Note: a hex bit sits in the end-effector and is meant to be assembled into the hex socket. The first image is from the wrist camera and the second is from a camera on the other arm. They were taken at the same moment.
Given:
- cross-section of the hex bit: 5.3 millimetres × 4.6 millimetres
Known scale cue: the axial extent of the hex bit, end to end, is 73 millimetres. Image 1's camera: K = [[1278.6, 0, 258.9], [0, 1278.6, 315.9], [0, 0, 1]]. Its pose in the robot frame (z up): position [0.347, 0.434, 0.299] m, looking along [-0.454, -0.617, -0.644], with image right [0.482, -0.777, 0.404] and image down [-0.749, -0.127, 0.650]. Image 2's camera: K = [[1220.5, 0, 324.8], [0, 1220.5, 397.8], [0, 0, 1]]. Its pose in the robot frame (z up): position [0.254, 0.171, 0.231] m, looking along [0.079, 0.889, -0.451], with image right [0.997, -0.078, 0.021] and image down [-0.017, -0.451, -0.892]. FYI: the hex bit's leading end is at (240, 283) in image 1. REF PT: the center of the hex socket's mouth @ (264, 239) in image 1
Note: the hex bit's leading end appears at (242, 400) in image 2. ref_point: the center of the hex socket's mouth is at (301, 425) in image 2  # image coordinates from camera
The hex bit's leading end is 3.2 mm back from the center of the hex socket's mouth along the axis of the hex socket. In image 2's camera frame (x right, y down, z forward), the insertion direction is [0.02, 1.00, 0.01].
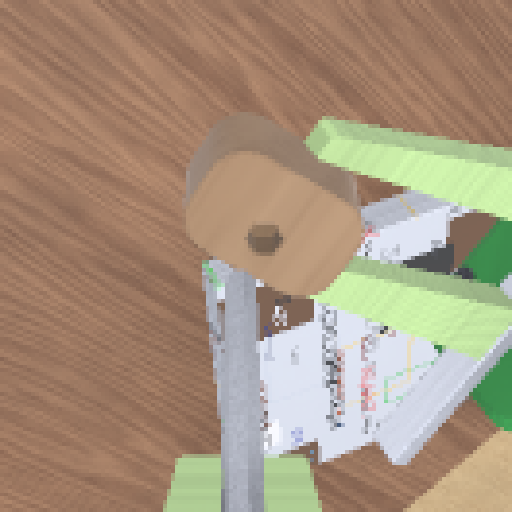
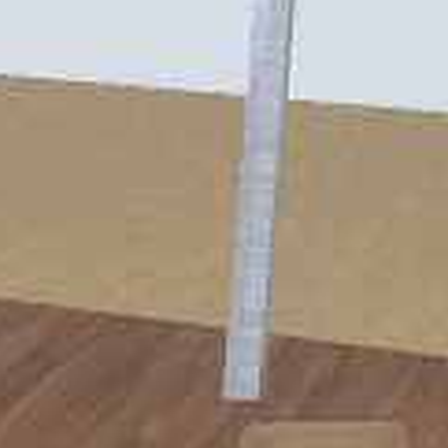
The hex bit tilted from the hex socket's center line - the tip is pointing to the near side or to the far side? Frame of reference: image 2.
near side
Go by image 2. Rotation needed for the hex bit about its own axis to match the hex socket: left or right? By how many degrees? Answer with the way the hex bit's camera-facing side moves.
Unclear from this view: somewhere between 41 degrees left and 11 degrees left. I'd look again from closer, or from another side.
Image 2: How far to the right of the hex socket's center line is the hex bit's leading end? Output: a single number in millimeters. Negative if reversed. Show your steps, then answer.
Tip at (242, 400), hex socket at (301, 425)
Gap along the axis ≈ 3.2 mm
Pushed straight in, it lands at (243, 426)
Its miss has a component of 58.6 px left
Scale that way ≈ 7.89 px/mm
Offset = 58.6 / 7.89 = 7.4 mm
Answer: -7.4
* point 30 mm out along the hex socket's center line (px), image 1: (268, 339)
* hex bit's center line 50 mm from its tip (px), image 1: (242, 442)
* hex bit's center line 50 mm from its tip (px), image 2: (273, 14)
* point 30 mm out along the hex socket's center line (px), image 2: (297, 188)
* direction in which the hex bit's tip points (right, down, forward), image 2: [-0.08, 1.00, -0.05]
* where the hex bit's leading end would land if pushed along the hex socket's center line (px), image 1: (240, 273)
